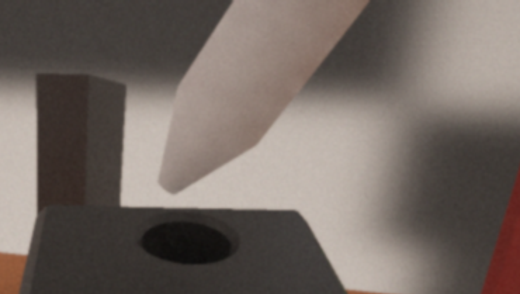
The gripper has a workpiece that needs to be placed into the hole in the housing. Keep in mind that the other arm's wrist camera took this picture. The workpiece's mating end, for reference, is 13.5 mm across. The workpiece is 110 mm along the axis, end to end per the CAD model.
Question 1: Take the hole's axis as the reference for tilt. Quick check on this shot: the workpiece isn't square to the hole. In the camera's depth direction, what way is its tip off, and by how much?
Toward the camera, 7°
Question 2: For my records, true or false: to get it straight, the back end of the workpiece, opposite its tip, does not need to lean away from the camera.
True
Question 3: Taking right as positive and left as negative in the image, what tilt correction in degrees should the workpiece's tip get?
30°
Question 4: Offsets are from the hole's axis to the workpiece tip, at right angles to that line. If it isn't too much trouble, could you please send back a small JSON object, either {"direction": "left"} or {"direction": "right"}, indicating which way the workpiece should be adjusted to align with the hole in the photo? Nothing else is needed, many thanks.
{"direction": "right"}
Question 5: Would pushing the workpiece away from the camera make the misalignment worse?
No
